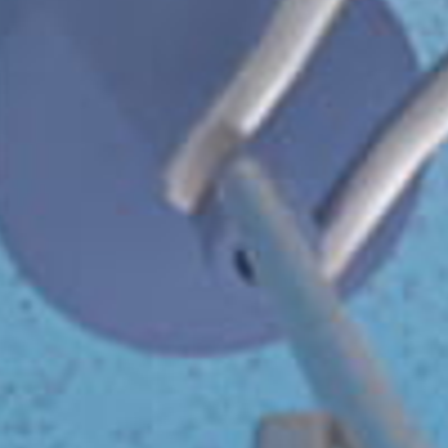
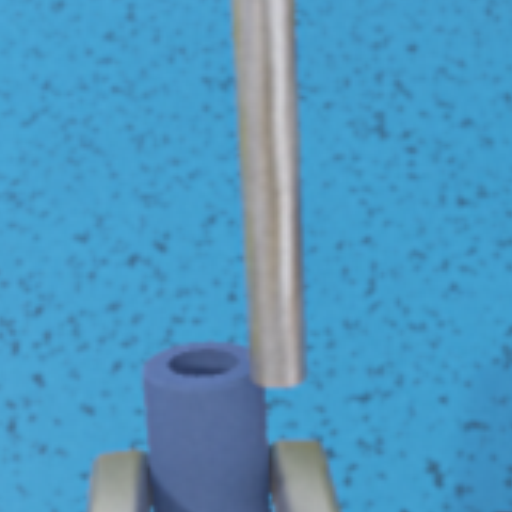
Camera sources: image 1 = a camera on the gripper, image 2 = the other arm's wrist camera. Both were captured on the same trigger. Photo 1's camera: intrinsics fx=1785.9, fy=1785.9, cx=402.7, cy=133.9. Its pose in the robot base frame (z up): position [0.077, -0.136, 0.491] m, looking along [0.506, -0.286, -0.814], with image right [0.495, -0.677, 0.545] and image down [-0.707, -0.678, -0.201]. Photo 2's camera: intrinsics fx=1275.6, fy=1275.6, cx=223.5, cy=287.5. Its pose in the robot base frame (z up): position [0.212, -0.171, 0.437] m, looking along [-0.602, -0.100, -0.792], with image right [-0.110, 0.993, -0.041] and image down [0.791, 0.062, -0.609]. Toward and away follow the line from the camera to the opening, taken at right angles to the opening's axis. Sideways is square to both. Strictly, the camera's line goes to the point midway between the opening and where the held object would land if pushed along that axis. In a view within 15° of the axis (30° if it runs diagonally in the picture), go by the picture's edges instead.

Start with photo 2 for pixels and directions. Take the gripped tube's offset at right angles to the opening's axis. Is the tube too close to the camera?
Yes.
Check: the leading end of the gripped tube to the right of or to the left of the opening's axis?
Right
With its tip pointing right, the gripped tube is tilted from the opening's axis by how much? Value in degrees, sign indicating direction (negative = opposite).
0
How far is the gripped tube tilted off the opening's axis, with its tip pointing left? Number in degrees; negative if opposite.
0
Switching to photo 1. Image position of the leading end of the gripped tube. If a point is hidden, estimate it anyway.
(241,185)
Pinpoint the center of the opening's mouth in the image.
(267,257)
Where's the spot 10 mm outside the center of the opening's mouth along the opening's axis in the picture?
(286,293)
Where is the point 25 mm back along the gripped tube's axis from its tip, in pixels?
(289,276)
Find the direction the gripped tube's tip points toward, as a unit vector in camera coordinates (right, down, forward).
[-0.24, -0.27, 0.93]
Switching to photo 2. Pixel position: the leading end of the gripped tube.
(278,375)
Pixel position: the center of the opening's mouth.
(202,362)
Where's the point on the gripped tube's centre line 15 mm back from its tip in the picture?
(271,207)
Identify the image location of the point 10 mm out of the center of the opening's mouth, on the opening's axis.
(196,256)
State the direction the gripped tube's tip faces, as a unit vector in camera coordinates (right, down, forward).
[0.05, 0.94, 0.33]
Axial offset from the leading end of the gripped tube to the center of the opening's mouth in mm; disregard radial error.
0 mm
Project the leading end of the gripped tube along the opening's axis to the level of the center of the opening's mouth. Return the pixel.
(279,377)
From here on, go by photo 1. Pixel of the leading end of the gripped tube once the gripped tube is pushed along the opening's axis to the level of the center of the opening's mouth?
(241,184)
